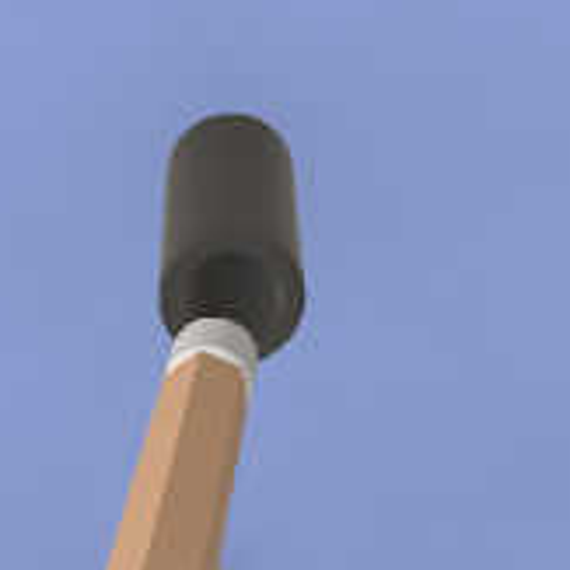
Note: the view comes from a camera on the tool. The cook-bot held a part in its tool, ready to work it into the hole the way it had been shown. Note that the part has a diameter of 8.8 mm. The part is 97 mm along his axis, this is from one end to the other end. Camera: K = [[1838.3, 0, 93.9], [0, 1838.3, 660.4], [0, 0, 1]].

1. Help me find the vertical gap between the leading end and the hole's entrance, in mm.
15.4 mm
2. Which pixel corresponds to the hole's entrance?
(231,300)
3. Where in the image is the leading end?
(215,354)
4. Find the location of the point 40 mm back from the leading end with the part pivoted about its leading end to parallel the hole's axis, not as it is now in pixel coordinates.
(214,560)
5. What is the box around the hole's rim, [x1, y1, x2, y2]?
[180, 251, 283, 348]
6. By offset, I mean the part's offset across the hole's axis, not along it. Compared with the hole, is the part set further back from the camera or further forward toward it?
Further forward
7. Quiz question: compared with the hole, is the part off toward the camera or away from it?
Toward it
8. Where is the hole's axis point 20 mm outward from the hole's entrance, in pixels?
(232,382)
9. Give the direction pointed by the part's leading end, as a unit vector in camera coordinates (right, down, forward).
[0.15, -0.51, 0.84]
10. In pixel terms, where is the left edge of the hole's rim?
(180,301)
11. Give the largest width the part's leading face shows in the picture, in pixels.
67 px
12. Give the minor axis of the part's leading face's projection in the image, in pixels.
62 px
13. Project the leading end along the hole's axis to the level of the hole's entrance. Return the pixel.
(215,293)
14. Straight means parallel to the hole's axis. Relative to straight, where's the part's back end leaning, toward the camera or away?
It's leaning toward the camera.
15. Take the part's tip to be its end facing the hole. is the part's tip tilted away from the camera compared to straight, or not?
yes
